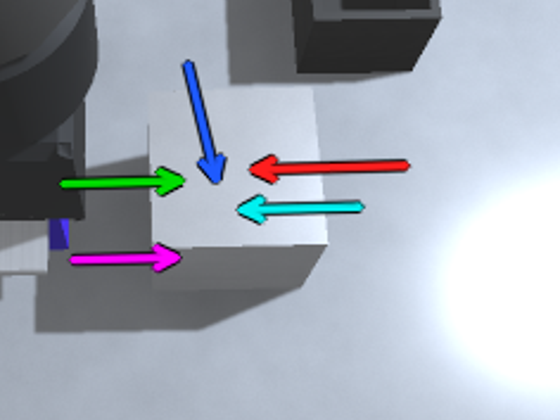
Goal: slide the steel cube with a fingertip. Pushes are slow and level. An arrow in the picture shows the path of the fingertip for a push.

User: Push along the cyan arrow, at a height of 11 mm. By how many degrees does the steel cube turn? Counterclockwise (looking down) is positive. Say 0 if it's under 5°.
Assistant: 0
